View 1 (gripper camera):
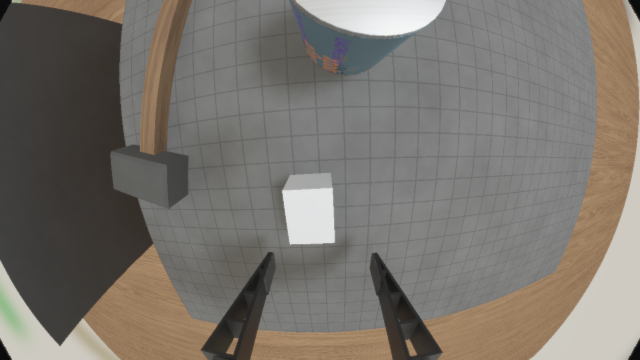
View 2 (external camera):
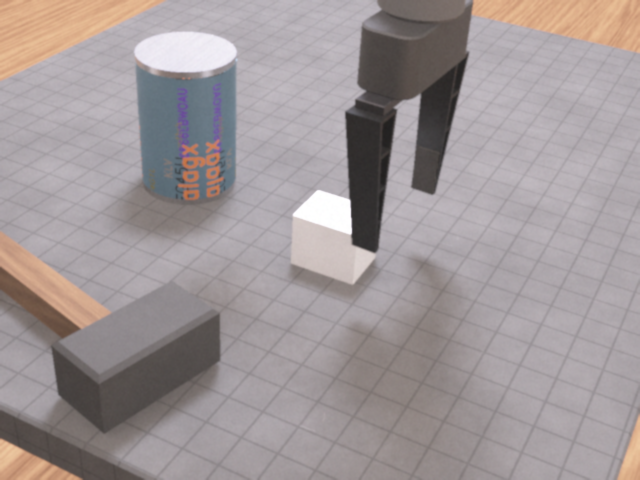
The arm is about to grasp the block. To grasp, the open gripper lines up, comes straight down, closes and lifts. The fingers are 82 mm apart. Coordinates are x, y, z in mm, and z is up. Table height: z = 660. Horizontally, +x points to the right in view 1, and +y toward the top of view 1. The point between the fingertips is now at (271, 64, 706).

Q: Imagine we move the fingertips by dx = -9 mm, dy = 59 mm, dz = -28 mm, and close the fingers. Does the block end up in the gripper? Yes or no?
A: Yes
